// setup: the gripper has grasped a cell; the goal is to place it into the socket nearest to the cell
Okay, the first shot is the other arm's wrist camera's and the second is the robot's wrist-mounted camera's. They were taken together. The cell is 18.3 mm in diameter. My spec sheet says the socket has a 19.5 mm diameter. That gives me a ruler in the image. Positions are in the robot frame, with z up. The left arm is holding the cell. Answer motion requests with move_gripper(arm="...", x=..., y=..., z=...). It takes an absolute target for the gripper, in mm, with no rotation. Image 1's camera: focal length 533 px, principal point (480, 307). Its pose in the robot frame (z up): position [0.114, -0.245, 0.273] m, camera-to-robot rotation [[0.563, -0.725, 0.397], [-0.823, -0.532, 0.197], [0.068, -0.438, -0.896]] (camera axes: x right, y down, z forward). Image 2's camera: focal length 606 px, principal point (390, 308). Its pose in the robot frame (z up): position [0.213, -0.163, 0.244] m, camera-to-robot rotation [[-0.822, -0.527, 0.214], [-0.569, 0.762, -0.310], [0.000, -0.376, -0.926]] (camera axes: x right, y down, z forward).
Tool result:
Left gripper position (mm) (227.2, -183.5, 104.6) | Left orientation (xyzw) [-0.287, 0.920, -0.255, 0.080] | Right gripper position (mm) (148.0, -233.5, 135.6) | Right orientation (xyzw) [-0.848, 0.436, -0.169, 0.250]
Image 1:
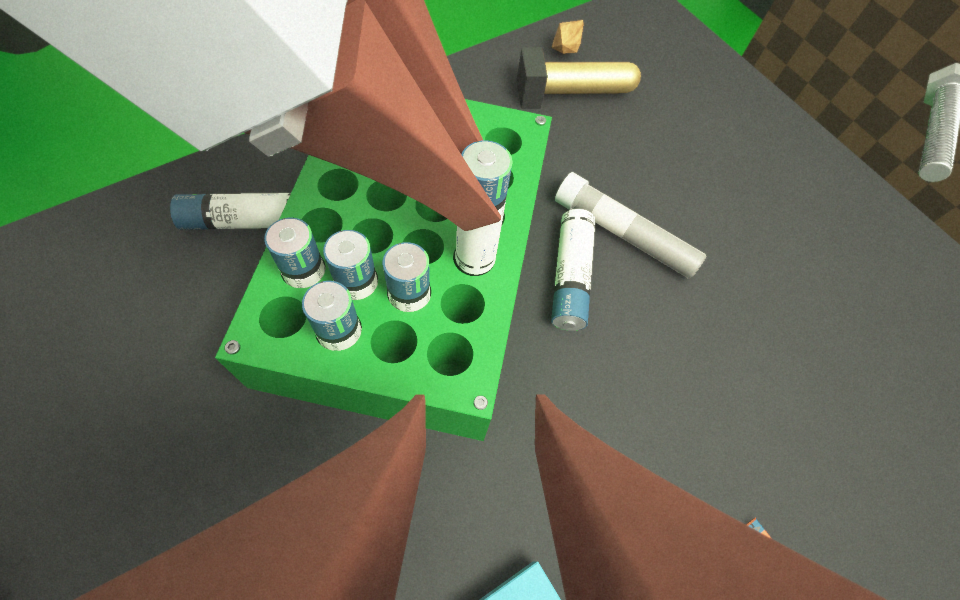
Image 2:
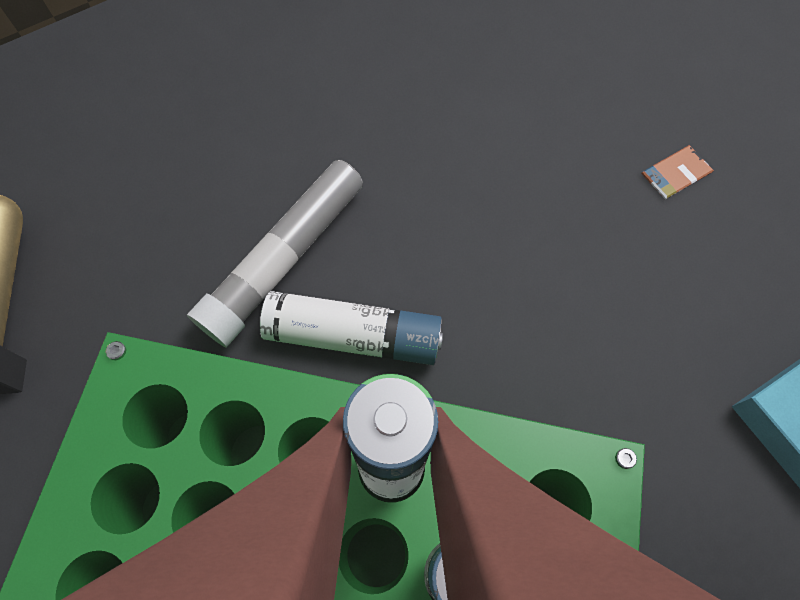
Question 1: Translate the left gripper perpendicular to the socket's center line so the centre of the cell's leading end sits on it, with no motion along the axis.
move_gripper(arm="left", x=226.8, y=-183.1, z=104.6)
